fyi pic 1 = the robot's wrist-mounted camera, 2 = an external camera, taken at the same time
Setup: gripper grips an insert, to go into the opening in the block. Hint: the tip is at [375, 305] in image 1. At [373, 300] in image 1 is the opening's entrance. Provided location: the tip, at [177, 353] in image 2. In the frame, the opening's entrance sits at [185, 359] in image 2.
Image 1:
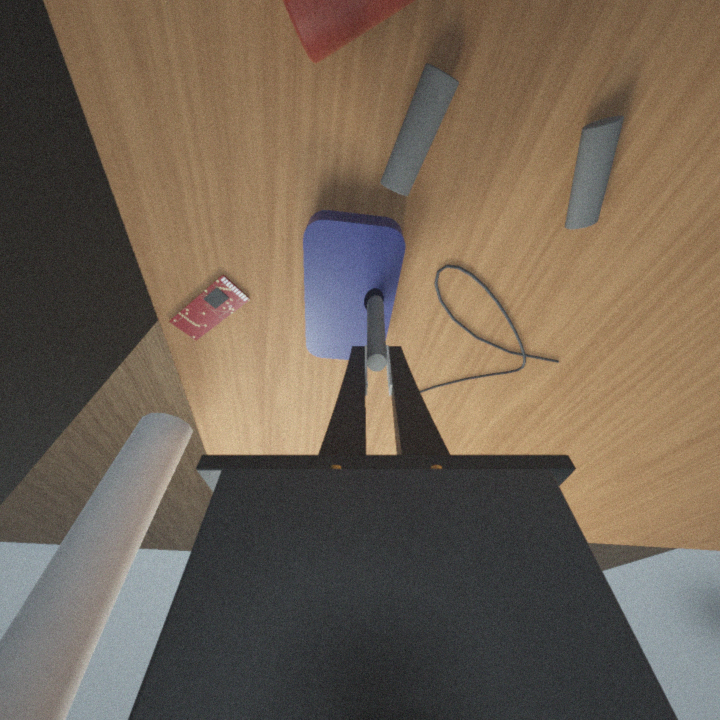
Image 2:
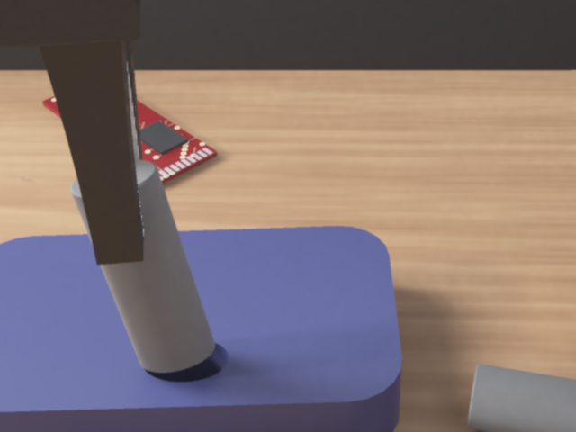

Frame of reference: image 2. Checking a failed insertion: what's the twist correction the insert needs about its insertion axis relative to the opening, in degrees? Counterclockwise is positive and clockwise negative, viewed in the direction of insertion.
-6.2°
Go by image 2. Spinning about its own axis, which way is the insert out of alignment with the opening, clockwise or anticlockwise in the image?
It's out anticlockwise.
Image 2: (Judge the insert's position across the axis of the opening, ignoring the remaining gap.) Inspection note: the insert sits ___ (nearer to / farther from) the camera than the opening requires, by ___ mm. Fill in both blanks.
Nearer to, 1 mm
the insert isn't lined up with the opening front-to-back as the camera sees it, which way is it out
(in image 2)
forward, toward the camera
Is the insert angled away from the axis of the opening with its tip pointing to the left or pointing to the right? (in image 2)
Right
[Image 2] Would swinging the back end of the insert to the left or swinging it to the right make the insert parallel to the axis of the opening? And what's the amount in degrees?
7.9° right
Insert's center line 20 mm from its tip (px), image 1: [375, 328]
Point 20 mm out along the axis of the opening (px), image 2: [174, 288]
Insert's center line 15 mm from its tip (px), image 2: [158, 301]
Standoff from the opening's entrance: 3 mm
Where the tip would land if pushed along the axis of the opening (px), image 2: [179, 363]
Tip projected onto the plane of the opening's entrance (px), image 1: [375, 302]
